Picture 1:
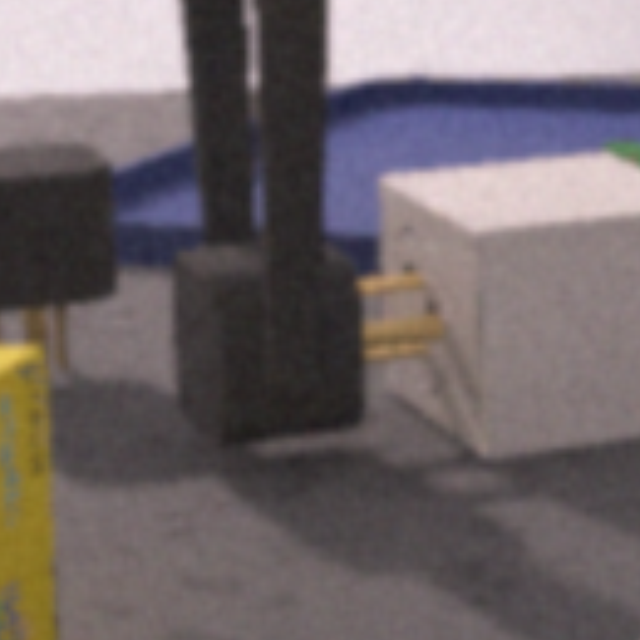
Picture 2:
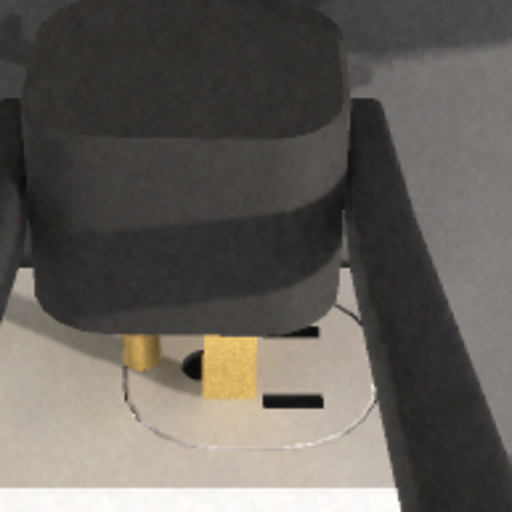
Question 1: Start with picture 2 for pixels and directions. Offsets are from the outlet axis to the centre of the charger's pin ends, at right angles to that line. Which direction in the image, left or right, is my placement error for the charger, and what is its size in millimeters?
Left, 7.8 mm
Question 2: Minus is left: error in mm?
-7.8 mm
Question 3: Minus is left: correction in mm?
7.8 mm
